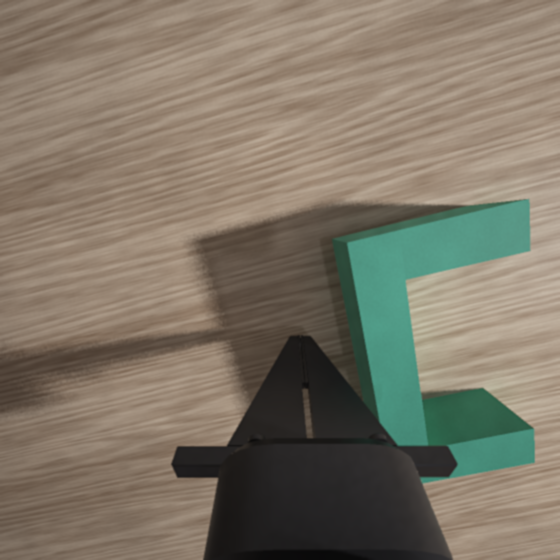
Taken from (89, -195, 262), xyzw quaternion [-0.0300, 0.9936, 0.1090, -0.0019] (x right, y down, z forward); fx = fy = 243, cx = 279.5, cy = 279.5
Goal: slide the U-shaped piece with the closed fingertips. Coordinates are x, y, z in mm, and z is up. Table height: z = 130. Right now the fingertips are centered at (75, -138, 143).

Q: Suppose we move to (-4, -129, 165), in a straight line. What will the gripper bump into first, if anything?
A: The U-shaped piece

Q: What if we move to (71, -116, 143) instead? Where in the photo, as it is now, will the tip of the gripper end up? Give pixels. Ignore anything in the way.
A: (303, 374)
